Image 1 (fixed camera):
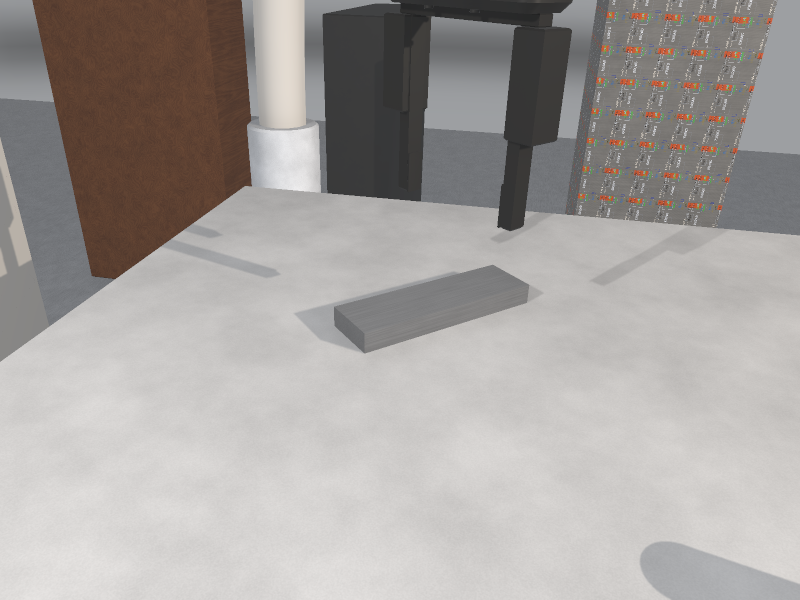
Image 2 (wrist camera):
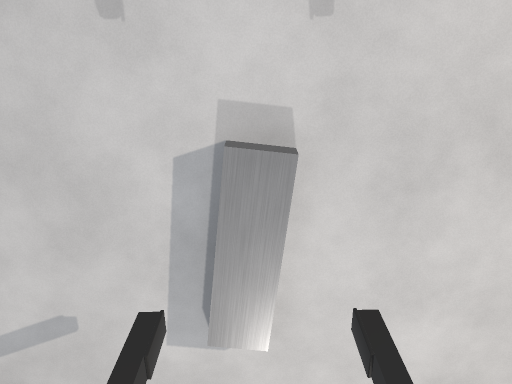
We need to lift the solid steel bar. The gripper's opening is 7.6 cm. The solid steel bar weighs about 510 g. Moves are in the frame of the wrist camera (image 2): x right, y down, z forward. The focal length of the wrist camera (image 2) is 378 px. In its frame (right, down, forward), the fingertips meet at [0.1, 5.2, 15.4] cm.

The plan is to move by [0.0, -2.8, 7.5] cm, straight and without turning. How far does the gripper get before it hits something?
About 7.4 cm
